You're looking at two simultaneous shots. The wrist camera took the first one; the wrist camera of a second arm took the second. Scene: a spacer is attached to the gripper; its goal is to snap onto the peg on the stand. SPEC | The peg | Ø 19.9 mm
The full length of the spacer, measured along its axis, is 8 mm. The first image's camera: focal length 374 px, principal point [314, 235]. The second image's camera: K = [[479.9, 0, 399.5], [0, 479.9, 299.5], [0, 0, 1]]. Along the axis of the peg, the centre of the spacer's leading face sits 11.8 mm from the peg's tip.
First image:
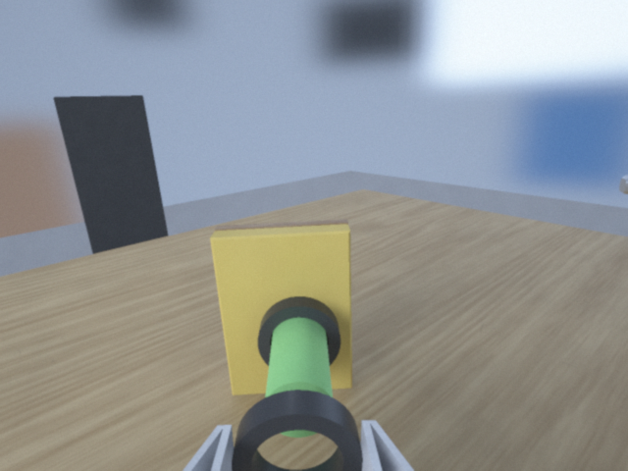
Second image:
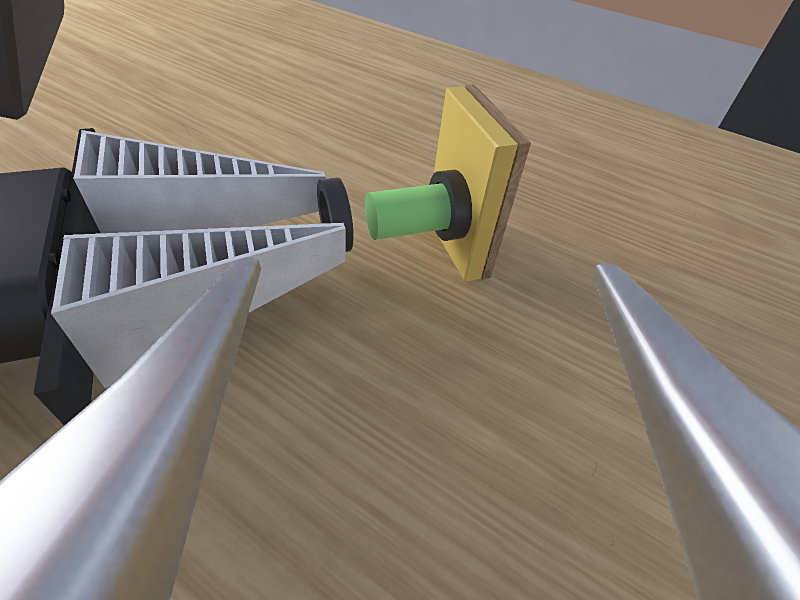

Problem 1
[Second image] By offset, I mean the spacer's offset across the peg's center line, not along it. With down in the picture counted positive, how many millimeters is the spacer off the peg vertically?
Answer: -2.2 mm
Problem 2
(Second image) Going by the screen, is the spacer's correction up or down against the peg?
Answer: The correction is down on the screen.
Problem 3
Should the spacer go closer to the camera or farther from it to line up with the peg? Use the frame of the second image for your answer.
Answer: Farther
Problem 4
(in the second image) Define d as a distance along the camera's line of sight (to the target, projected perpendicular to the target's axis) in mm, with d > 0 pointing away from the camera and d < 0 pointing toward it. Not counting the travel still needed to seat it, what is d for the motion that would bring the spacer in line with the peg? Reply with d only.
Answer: 1.5
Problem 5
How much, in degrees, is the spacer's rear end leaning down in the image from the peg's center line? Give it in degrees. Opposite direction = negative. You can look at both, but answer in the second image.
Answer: 0
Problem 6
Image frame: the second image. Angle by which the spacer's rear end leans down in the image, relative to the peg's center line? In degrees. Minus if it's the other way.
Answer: 0
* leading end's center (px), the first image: [297, 438]
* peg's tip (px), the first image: [299, 410]
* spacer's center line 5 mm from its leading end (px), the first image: [297, 455]
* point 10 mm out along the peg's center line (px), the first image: [298, 440]
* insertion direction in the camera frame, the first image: [-0.03, -0.32, 0.95]
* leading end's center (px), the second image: [343, 214]
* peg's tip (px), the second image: [371, 216]
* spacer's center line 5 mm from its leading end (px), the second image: [332, 216]
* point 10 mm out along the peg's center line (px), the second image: [348, 219]
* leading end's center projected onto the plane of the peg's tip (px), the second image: [371, 211]
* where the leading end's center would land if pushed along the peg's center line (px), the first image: [297, 403]
